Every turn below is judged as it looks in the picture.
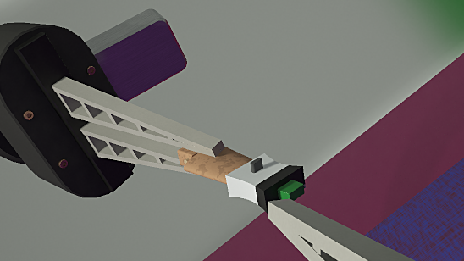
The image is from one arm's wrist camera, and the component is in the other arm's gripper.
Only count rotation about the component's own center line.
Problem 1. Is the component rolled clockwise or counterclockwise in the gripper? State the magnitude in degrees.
Clockwise, 16°
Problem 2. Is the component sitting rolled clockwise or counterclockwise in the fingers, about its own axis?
Clockwise
